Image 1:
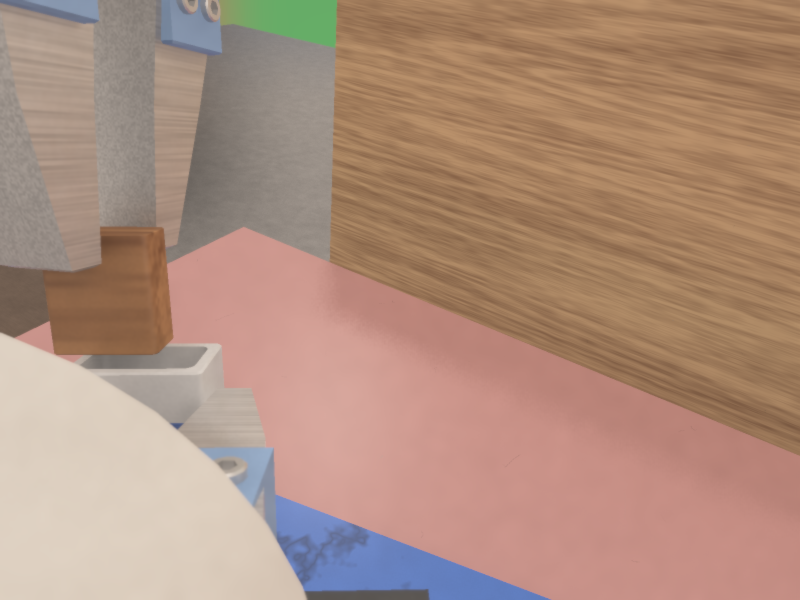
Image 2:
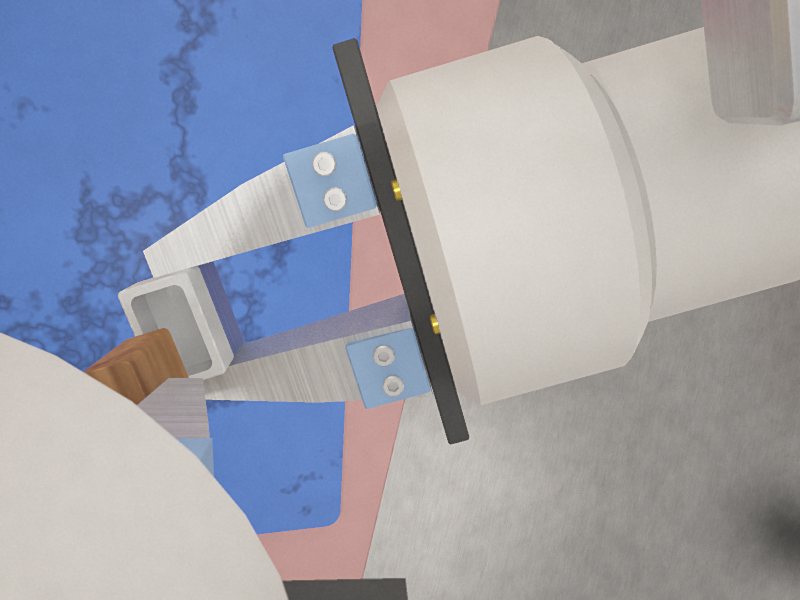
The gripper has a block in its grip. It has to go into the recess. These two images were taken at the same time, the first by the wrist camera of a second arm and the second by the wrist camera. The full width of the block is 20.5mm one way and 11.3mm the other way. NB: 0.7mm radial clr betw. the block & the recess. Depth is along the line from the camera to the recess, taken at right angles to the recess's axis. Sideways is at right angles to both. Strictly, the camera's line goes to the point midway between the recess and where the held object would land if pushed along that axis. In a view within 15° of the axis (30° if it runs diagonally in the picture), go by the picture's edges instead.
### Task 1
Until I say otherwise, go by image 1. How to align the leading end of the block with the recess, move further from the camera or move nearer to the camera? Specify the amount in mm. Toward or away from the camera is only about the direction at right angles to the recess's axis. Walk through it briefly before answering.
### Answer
Image 1: leading end at x=116, y=345, recess at x=146, y=357
Image 2: leading end at x=161, y=372, recess at x=172, y=334
Let g be the gap along the axis, d the offset away from image 1's camera, and s the offset to the right in image 1
s ≈ -5.2 mm
In image 1 it looks 3.1 mm out along the axis: 0.94 g + 0.33 d + 0.01 s = 3.1
In image 2 it looks 8.1 mm out along the axis: 0.4 g + 0.92 d - 0.03 s = 8.1
Solving: g = 0.4 mm, d = 8.5 mm
So: nearer, 8.5 mm
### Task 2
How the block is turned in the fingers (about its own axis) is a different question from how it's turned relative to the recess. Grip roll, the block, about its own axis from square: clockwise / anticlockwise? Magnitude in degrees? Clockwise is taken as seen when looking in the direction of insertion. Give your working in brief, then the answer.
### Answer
Across its leading end, its midline runs from x=65, y=345 to x=166, y=345
Square in the fingers, that would run from x=75, y=340 to x=158, y=351
So it's rolled about 18° anticlockwise
So: anticlockwise, 18°
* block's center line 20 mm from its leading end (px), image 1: x=105, y=250
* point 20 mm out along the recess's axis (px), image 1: x=136, y=258
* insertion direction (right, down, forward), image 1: [-0.02, 0.97, 0.26]
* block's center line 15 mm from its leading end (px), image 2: x=138, y=397
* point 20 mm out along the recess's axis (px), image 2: x=141, y=362
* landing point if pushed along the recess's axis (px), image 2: x=161, y=372
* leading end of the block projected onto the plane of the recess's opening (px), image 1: x=116, y=347
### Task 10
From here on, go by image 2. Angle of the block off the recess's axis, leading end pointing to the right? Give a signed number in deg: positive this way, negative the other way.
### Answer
0
